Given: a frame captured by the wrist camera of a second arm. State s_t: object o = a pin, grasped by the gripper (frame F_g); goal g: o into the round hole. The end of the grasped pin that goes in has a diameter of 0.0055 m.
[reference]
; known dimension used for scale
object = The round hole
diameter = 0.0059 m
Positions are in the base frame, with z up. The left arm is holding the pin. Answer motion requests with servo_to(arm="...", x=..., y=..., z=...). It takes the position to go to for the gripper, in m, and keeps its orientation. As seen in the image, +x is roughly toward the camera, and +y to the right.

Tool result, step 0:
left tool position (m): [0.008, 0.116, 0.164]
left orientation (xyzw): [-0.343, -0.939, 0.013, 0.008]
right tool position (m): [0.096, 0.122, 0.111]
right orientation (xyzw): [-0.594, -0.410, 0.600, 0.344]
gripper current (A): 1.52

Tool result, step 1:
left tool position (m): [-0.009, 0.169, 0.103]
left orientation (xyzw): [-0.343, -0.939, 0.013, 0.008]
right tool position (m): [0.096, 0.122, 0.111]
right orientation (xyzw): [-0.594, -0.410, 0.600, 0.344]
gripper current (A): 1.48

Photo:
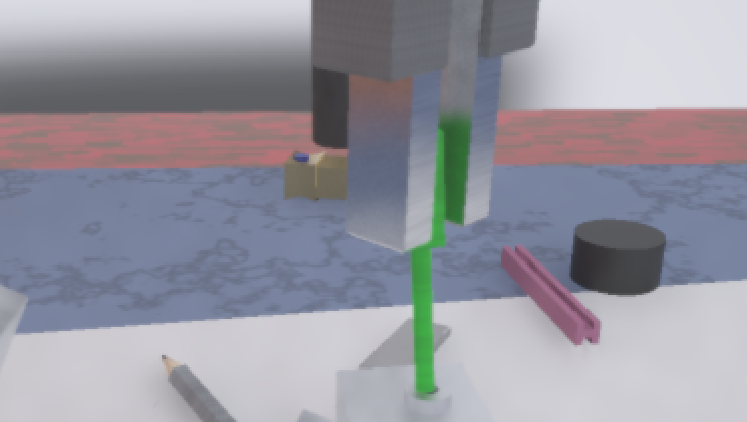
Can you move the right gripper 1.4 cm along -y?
servo_to(arm="right", x=0.096, y=0.108, z=0.111)
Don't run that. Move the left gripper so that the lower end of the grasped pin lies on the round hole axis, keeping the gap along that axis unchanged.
servo_to(arm="left", x=-0.010, y=0.170, z=0.103)
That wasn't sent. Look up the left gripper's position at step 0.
[0.008, 0.116, 0.164]
